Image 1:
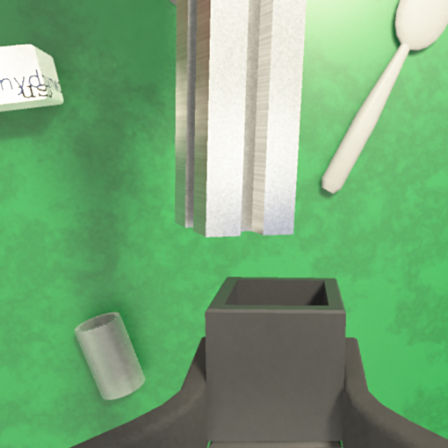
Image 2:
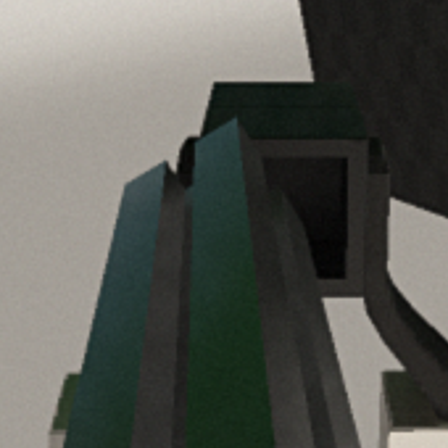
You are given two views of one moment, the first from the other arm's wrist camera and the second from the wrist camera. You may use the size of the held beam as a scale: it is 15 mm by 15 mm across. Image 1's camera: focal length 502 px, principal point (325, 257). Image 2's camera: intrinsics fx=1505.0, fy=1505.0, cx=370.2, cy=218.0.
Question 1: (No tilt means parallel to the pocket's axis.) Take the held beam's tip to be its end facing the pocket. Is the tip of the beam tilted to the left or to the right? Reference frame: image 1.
The tip is tilted to the left.
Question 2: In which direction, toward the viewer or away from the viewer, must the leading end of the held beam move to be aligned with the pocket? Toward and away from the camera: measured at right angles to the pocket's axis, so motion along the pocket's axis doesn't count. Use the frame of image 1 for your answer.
toward
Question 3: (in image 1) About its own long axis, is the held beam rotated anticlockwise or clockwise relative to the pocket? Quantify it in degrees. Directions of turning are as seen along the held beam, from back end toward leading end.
anticlockwise, 31°
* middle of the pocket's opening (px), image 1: (279, 291)
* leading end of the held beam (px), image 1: (232, 228)
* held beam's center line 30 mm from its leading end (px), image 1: (238, 39)
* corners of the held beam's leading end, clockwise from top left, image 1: (174, 222), (253, 221), (293, 234), (205, 237)
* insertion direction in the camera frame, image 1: [-0.02, 0.98, 0.20]
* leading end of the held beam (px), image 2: (214, 205)
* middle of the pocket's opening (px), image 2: (284, 218)
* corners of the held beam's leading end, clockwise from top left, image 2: (124, 184), (236, 117), (303, 225), (193, 290)
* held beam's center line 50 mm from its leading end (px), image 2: (218, 342)
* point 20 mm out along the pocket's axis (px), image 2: (285, 261)
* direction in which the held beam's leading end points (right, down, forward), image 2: [-0.11, -0.24, 0.97]
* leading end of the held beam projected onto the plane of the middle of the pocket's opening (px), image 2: (218, 186)
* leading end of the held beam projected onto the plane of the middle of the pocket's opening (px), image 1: (233, 284)
